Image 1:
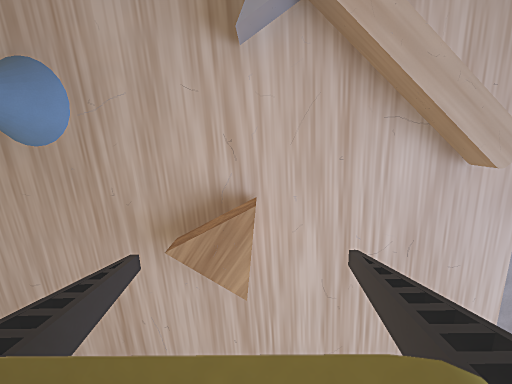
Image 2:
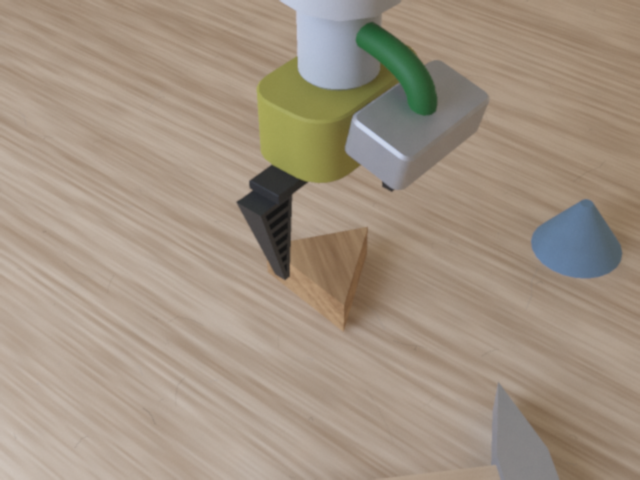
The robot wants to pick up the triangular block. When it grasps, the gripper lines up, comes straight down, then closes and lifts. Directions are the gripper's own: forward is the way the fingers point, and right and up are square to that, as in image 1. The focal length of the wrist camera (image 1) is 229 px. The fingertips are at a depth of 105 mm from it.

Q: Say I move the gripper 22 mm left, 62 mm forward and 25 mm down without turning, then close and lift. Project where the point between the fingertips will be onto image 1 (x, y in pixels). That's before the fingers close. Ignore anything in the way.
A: (221, 247)

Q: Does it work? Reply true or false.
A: true

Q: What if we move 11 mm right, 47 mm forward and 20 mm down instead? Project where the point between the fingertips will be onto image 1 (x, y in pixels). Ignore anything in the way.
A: (265, 250)

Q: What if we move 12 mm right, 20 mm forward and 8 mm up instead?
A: (268, 226)

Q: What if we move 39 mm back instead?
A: (232, 328)

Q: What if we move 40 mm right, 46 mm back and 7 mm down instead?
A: (380, 368)
